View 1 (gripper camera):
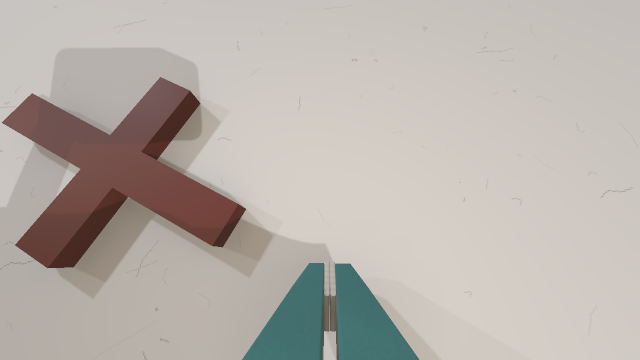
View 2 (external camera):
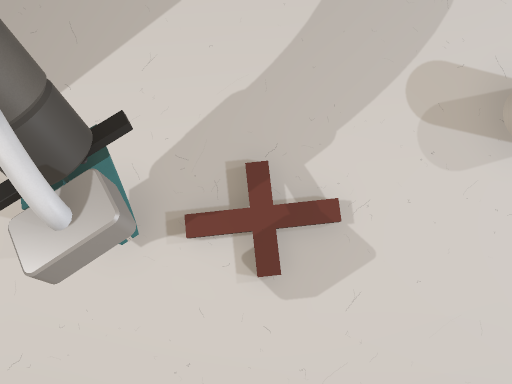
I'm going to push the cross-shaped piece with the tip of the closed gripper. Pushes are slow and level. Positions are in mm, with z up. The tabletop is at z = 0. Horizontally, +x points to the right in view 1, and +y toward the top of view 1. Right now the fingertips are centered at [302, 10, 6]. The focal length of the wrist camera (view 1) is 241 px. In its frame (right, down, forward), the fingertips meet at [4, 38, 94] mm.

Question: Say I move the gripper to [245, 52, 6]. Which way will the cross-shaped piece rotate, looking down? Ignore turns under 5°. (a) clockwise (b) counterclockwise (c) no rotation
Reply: b
